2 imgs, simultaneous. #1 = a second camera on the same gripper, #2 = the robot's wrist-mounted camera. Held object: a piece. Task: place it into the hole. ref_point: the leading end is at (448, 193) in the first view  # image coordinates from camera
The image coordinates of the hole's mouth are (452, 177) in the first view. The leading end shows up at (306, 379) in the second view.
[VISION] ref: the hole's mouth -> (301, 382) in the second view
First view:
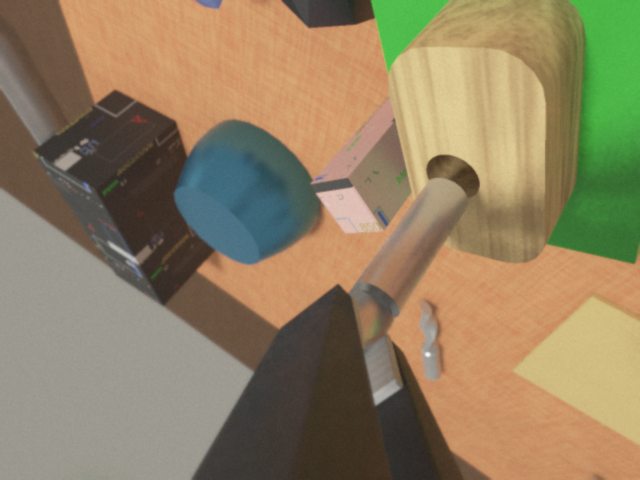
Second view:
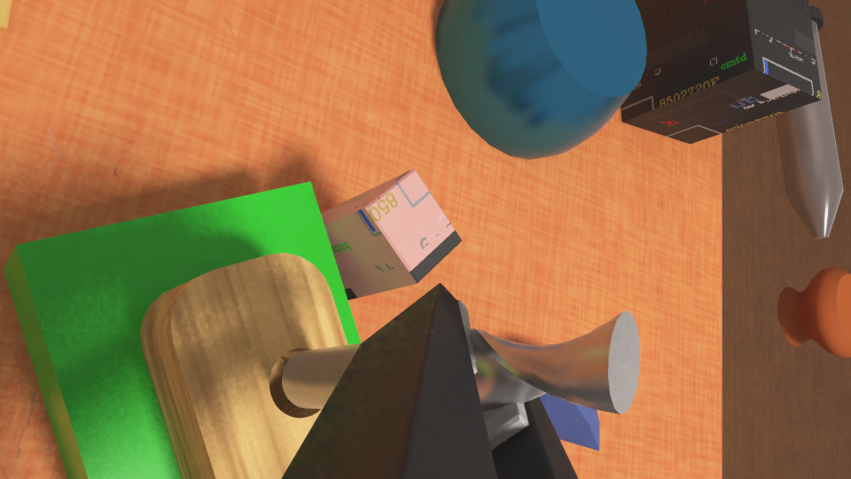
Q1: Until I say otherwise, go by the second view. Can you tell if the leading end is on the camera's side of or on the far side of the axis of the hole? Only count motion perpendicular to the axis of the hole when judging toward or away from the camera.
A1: camera's side
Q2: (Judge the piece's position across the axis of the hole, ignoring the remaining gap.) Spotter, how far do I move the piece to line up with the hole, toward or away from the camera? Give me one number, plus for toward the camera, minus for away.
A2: -1.2 mm
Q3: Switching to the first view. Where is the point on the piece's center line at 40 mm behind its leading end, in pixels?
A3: (368, 311)
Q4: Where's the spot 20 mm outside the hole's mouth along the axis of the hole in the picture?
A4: (416, 229)
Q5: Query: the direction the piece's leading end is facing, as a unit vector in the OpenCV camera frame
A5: [0.55, -0.70, 0.46]
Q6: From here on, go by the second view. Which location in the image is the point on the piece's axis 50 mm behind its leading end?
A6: (445, 371)
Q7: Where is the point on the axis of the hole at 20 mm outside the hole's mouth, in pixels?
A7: (345, 380)
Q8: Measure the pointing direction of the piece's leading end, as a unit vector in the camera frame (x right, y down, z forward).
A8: [-0.57, 0.19, 0.80]
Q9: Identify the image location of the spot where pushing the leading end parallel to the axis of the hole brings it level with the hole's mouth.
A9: (296, 379)
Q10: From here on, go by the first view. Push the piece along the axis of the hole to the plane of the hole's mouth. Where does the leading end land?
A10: (456, 181)
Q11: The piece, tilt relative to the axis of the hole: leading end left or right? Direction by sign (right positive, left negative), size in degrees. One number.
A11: 0
